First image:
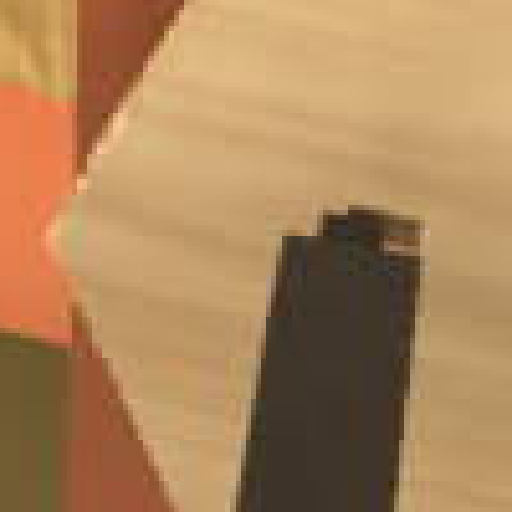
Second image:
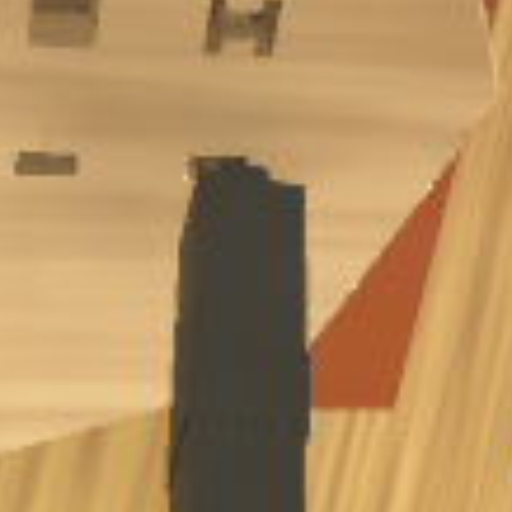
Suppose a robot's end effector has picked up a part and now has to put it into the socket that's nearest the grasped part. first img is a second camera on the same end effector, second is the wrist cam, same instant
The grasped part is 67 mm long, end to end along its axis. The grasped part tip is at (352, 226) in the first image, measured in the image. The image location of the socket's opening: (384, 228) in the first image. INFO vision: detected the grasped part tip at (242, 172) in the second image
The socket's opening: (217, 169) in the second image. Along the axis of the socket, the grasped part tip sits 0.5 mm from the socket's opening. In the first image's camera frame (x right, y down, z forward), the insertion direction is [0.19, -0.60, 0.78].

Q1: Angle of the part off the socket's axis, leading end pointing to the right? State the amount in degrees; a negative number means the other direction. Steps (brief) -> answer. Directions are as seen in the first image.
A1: Leading end at (352, 226)
20 mm back along its center line: (318, 467)
If it were straight, that would be at (262, 455)
The difference has a component of 56.4 px to the right
At about 17.64 px/mm, that's 56.4 / 17.64 = 3.2 mm
Its back end leans asin(3.2 / 20) = 9° that way, so its leading end points to the left
So: -9
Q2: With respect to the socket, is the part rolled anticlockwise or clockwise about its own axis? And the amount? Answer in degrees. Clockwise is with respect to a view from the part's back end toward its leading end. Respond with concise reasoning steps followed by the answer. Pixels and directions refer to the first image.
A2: Across its leading end, its midline runs from (320, 221) to (383, 232)
Matched to the socket, that would run from (320, 222) to (383, 230)
So it's rolled about 4° clockwise
So: clockwise, 4 deg
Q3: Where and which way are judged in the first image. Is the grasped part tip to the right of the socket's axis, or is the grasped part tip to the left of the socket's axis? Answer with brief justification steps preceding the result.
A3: Leading end at (352, 226), socket at (384, 228)
Gap along the axis ≈ 0.5 mm
Pushed straight in, it lands at (353, 222)
Its miss has a component of 31.0 px to the left
Scale that way ≈ 15.69 px/mm
Offset = 31.0 / 15.69 = 2.0 mm
So: left
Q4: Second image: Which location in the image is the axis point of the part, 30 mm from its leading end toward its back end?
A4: (237, 432)
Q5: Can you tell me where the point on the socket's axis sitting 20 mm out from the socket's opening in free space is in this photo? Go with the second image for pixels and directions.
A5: (254, 337)
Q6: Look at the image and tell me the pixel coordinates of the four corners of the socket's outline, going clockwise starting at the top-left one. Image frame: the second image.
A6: (191, 155), (247, 157), (242, 182), (186, 180)
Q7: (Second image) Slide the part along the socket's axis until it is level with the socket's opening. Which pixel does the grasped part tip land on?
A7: (241, 169)
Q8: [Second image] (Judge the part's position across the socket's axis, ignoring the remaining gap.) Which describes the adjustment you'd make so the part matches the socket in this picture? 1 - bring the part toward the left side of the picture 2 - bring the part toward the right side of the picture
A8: 1
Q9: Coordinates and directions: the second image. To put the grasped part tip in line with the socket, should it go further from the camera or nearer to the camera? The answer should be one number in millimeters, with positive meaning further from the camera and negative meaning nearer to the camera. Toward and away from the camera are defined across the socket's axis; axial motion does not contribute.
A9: -0.6
